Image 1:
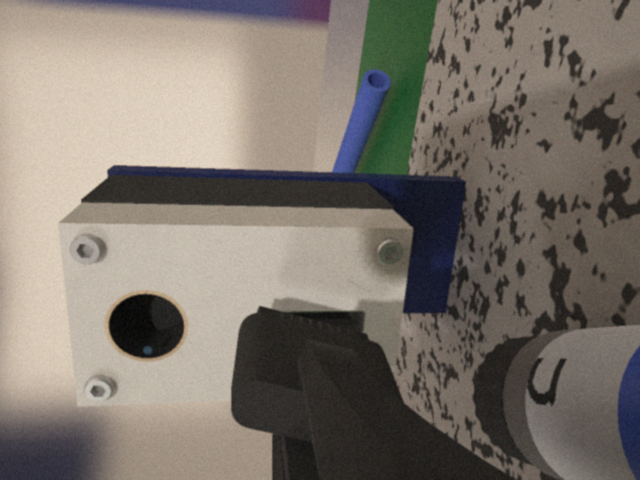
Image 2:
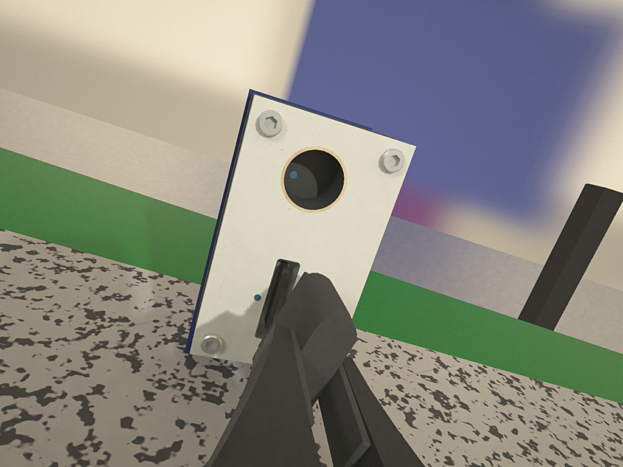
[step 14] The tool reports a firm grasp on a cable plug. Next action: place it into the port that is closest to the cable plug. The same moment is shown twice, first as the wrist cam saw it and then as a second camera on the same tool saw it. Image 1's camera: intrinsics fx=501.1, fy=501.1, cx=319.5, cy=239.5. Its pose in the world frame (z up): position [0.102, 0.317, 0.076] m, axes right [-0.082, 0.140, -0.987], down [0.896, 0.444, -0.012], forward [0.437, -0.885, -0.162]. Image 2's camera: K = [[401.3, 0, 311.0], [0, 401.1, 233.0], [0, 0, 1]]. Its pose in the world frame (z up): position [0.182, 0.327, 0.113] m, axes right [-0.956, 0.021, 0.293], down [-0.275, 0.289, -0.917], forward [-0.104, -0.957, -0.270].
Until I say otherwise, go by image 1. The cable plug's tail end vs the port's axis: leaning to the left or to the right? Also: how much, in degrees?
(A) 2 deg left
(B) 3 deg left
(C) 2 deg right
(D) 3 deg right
B
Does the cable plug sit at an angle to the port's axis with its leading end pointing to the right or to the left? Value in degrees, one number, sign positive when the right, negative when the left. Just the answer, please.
3
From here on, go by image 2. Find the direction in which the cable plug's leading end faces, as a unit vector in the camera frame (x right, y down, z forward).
[-0.17, -0.27, 0.95]
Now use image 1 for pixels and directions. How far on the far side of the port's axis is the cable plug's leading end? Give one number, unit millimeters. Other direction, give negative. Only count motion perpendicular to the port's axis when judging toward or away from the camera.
-3
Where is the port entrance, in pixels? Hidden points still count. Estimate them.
(310, 324)
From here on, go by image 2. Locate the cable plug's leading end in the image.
(289, 313)
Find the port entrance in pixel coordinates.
(277, 301)
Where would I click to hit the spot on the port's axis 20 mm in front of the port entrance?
(282, 338)
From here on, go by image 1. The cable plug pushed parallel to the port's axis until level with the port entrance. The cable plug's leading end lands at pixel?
(306, 314)
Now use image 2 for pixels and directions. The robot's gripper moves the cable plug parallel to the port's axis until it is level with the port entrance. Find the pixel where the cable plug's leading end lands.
(286, 299)
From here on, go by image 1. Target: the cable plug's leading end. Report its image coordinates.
(310, 330)
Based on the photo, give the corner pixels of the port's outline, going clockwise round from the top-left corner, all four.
(255, 312), (364, 311), (361, 334), (254, 336)
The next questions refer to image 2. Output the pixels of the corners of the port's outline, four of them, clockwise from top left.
(278, 259), (299, 263), (275, 340), (255, 336)
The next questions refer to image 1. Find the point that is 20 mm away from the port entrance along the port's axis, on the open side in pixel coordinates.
(322, 370)
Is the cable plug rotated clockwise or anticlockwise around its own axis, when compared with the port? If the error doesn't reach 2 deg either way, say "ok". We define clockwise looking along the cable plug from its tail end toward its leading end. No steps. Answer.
clockwise
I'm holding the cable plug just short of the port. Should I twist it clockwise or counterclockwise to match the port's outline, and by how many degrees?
Counterclockwise, 15 degrees.
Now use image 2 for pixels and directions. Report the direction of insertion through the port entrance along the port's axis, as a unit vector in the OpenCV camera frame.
[-0.15, -0.32, 0.93]
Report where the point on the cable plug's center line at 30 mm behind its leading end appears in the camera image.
(305, 377)
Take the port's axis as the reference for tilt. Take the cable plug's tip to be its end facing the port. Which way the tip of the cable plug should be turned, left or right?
It should be turned to the right.
